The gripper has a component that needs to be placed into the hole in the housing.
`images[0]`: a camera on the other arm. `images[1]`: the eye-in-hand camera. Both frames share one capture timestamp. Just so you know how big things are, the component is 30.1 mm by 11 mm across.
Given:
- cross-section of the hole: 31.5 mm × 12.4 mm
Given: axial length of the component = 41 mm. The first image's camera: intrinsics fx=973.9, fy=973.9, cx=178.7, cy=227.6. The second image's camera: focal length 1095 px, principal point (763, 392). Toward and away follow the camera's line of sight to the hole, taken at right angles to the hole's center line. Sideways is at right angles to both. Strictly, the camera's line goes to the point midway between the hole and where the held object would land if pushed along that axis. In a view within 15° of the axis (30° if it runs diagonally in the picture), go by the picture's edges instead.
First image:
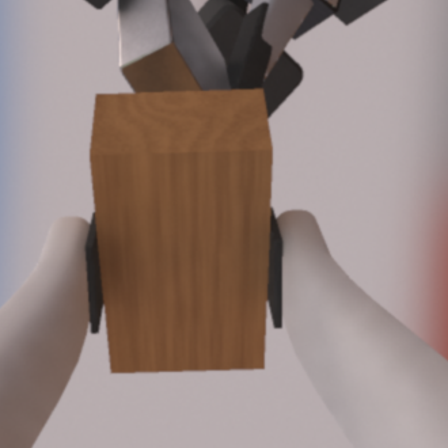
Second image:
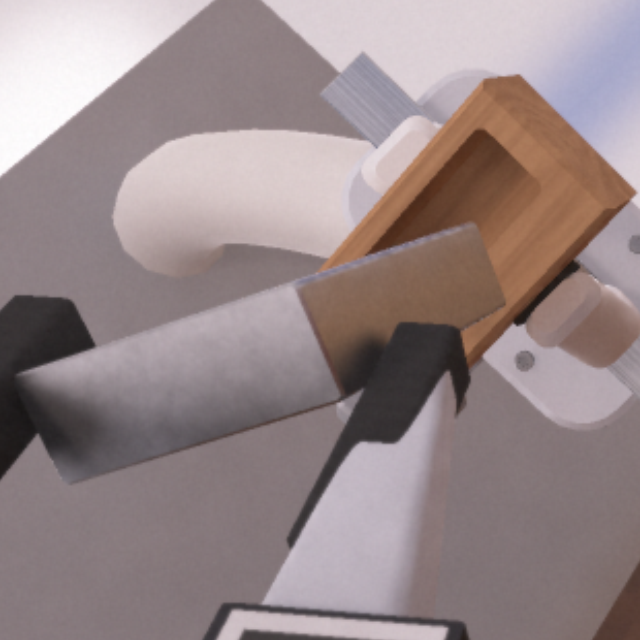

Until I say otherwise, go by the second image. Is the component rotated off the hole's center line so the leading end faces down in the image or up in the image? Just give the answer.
down
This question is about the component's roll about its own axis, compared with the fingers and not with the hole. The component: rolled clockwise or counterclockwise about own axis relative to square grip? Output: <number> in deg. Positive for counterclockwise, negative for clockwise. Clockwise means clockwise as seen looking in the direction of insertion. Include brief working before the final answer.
Across its leading end, its midline runs from (366, 256) to (401, 339)
Square in the fingers, that would run from (382, 254) to (385, 341)
So it's rolled about 21° counterclockwise
Answer: 21
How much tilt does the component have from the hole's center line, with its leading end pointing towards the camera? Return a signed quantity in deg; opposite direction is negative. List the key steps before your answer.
If it were straight, the component would be seen about 27° from end-on
It's seen about 28° from end-on
Its tail end leans 28 - 27 = 1° away from the camera, so its leading end points towards the camera
Answer: 1
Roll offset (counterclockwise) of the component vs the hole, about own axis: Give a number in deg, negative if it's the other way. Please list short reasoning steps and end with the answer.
Across its leading end, its midline runs from (366, 256) to (401, 339)
Matched to the hole, that would run from (351, 266) to (416, 329)
So it's rolled about 27° clockwise
Answer: -27
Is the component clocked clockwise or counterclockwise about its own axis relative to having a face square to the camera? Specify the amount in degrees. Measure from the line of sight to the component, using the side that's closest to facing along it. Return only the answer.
5° clockwise
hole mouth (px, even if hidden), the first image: (166, 206)
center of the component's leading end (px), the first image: (185, 118)
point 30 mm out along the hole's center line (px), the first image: (166, 112)
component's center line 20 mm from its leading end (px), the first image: (178, 66)
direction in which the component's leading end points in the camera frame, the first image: [0.06, 0.61, -0.79]
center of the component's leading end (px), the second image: (384, 298)
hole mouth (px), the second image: (442, 233)
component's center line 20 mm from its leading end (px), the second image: (299, 334)
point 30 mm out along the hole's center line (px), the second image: (351, 277)
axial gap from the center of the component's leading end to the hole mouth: 24.6 mm
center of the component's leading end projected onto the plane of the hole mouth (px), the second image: (453, 259)
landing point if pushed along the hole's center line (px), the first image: (188, 197)
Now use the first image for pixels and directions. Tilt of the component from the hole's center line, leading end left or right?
right
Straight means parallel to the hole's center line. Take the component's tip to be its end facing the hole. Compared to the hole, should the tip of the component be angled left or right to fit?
Left.
